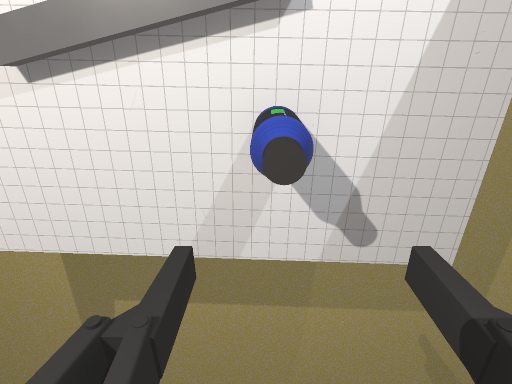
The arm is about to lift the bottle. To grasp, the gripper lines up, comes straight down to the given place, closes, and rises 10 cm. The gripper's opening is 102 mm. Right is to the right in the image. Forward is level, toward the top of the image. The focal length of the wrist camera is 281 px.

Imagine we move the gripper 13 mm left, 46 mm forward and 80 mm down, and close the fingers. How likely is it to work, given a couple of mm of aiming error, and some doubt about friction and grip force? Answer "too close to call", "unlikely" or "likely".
too close to call

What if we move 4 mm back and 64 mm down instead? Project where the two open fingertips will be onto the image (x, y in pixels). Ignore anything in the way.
(216, 211) and (363, 210)

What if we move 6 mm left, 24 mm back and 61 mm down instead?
(208, 237) and (352, 237)

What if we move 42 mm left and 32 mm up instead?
(66, 311) and (332, 314)

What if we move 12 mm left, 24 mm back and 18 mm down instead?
(184, 277) and (362, 278)
